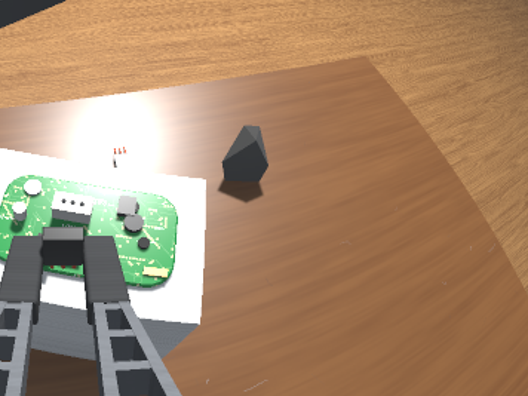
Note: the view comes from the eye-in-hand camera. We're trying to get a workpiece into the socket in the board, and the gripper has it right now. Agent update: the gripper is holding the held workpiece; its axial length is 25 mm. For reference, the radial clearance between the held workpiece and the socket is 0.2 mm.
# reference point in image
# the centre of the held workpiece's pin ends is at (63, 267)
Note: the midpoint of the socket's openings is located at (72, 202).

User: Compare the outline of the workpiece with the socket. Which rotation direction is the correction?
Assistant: Clockwise
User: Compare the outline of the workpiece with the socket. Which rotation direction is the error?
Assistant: Counterclockwise
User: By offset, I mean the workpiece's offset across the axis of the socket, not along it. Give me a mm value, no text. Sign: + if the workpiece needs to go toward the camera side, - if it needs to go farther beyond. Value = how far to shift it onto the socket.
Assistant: -30.4
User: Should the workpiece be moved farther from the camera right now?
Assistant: Yes
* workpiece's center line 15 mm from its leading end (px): (63, 248)
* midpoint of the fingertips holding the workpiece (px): (63, 246)
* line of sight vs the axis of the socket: 30°
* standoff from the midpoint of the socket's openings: 9.1 mm
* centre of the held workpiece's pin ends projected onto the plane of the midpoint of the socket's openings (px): (63, 276)
